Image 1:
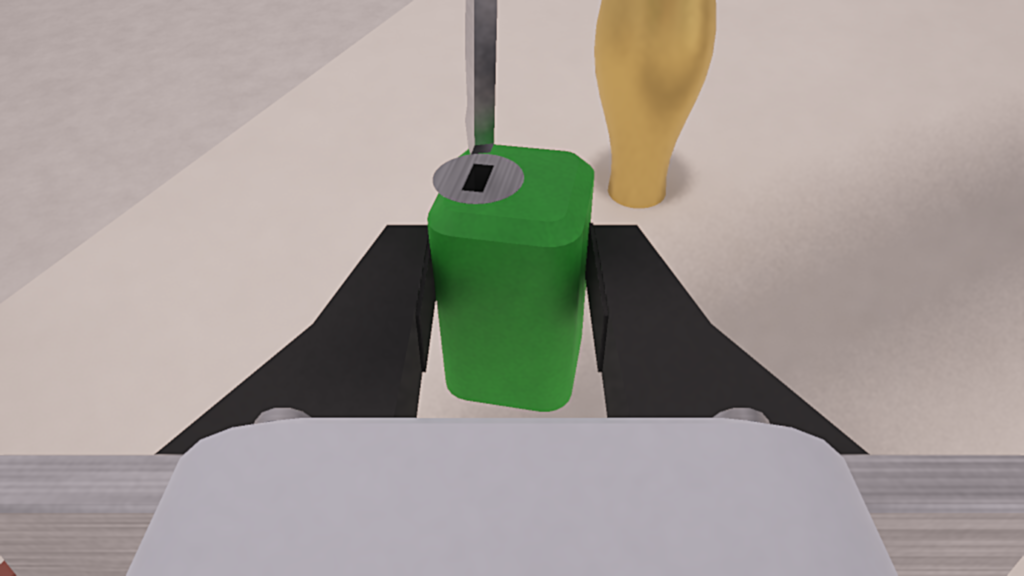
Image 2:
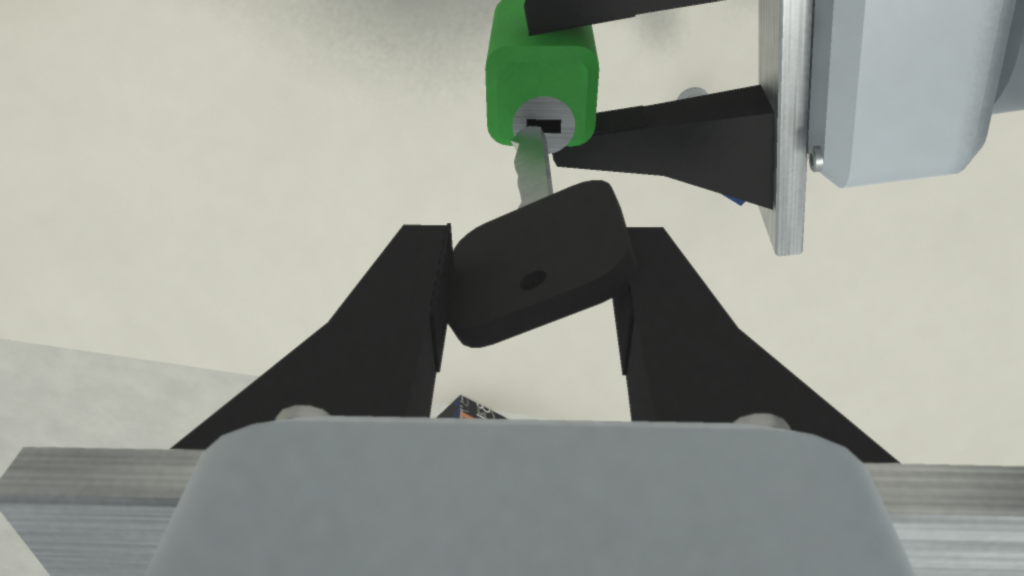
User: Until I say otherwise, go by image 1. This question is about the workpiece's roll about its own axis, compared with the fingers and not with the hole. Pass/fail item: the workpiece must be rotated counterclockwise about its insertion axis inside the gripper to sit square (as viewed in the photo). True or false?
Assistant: False
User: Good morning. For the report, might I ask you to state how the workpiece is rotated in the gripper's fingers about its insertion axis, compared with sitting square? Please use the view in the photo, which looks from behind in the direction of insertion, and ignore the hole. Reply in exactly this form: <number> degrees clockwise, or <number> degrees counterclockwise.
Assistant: 25 degrees counterclockwise
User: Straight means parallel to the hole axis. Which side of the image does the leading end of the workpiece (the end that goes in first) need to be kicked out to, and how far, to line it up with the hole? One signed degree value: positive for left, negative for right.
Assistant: -3°
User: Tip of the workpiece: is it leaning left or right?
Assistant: Left.
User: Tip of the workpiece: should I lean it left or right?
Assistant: Right.
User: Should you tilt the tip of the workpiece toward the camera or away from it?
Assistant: toward
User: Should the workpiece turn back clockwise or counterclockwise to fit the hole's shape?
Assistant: clockwise
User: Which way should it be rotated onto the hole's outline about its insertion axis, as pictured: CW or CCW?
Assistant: CW
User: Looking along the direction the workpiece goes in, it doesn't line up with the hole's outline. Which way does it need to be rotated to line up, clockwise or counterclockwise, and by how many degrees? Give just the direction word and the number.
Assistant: clockwise 25
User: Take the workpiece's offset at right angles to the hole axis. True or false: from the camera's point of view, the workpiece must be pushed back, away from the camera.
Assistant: False
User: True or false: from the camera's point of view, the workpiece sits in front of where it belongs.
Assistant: False
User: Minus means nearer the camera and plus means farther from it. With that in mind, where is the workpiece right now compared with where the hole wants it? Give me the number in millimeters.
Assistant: +3.3 mm
